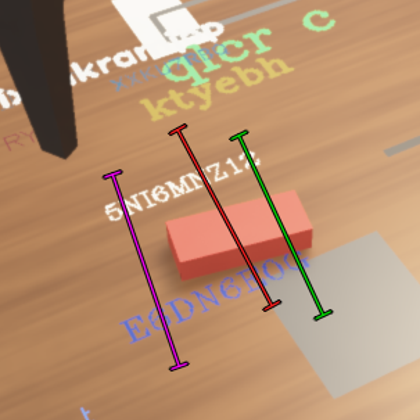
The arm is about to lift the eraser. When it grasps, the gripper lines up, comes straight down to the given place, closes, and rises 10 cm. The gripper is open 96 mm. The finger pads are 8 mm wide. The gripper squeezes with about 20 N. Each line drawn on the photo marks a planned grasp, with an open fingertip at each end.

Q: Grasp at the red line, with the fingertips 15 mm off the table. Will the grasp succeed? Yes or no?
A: No
